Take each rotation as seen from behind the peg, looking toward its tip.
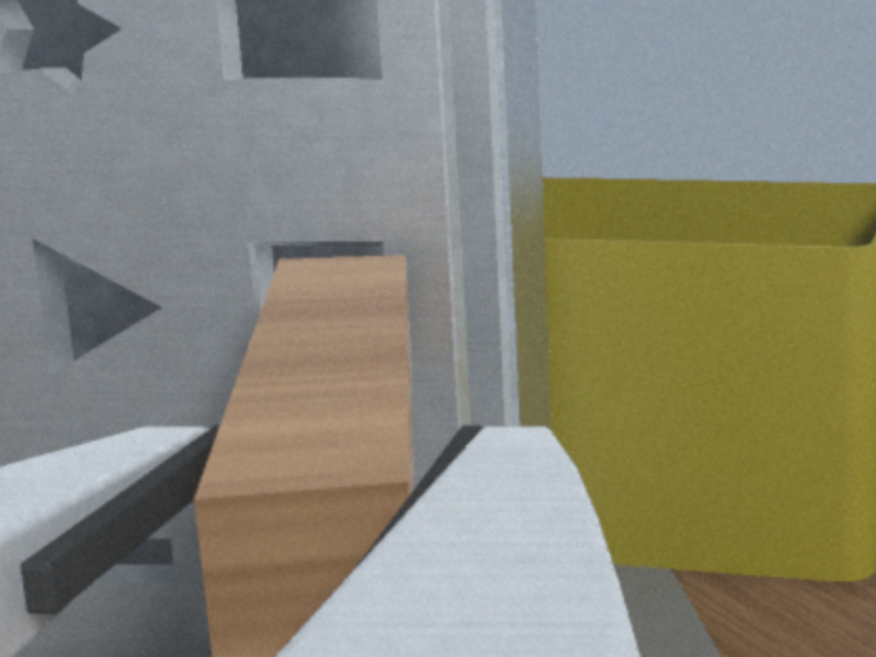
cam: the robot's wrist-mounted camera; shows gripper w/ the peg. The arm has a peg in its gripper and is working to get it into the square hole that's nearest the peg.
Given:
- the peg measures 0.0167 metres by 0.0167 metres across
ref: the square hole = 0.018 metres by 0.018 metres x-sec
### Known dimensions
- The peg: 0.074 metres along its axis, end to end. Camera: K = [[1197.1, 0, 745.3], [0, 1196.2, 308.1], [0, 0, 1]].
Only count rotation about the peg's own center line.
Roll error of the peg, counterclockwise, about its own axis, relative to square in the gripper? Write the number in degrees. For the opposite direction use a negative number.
-2
